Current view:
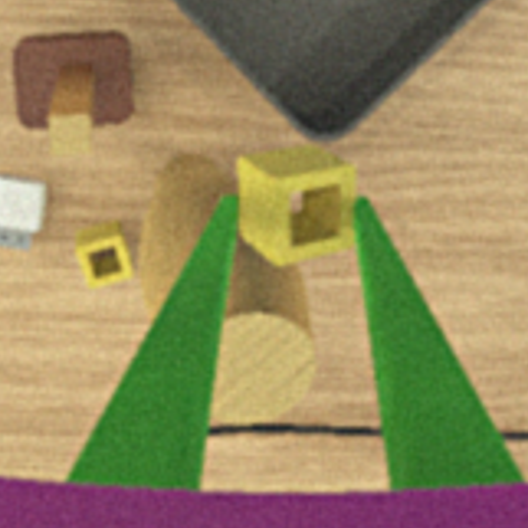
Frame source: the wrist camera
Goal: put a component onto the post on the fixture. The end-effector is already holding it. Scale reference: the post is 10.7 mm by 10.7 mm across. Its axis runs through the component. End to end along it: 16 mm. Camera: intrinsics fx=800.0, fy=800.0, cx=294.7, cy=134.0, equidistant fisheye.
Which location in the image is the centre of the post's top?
(70, 135)
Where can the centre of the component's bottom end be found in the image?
(277, 189)
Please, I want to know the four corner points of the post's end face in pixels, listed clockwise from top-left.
(48, 117), (88, 114), (91, 153), (51, 156)
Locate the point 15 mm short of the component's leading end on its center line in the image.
(313, 214)
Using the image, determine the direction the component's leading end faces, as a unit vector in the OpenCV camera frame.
[-0.48, -0.25, 0.84]
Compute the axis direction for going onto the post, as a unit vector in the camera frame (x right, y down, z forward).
[-0.23, -0.28, 0.93]
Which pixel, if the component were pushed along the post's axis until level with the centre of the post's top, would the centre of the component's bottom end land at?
(236, 121)
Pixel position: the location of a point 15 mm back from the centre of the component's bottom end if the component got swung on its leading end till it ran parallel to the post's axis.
(294, 217)
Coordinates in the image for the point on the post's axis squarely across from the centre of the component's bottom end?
(61, 209)
